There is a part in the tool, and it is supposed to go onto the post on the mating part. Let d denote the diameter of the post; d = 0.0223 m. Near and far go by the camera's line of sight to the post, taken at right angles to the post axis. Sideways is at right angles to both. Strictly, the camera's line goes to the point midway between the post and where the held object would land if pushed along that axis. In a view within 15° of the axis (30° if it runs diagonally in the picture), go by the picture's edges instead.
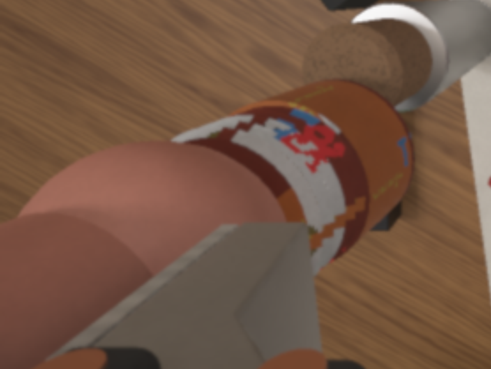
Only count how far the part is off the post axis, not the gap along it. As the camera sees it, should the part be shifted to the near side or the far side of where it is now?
the near side

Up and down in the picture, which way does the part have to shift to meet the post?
Up

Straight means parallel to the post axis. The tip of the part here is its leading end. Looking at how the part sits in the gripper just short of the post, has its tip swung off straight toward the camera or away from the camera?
Its tip has swung 7° toward the camera.

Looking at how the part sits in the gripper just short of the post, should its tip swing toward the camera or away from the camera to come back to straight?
Its tip should swing 7° away from the camera.
